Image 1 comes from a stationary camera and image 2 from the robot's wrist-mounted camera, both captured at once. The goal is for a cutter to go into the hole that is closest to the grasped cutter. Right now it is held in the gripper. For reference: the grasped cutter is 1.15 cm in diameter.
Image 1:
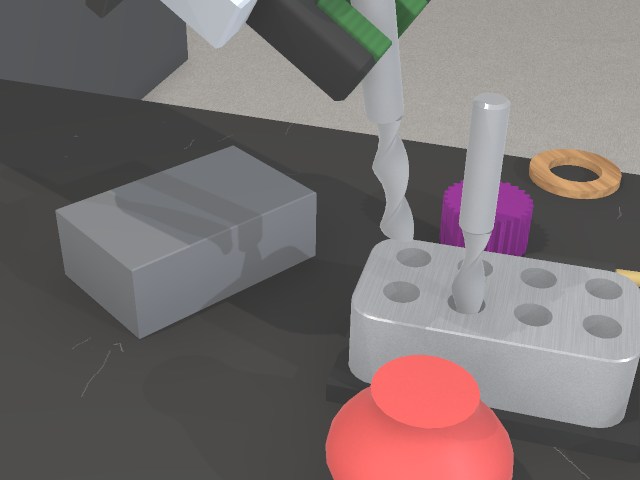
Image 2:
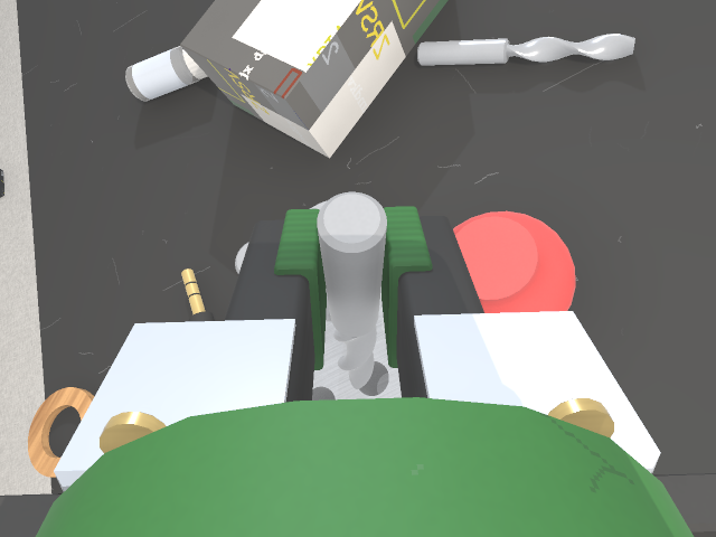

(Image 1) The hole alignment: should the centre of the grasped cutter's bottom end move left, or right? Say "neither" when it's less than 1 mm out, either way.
right
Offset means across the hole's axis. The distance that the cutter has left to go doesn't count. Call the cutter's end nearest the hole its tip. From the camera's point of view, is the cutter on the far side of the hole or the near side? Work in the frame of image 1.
The near side
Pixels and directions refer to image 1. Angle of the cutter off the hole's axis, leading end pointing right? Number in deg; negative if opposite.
+6
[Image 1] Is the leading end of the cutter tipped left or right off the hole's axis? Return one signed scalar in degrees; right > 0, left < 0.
+6
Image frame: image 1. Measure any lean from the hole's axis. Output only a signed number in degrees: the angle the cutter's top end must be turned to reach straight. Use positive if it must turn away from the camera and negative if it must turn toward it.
19
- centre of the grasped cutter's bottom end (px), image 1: [397, 234]
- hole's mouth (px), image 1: [401, 291]
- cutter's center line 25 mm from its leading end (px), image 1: [392, 185]
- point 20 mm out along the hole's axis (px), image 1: [405, 244]
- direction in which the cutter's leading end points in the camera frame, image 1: [0.13, 0.63, 0.77]
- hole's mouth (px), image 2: [372, 378]
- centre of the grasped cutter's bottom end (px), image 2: [356, 372]
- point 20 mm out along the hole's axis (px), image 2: [354, 369]
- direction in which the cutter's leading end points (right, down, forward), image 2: [0.00, 0.42, 0.91]
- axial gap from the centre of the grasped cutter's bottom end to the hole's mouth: 24.5 mm
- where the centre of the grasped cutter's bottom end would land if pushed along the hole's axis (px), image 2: [378, 383]
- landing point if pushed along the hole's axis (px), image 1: [393, 293]
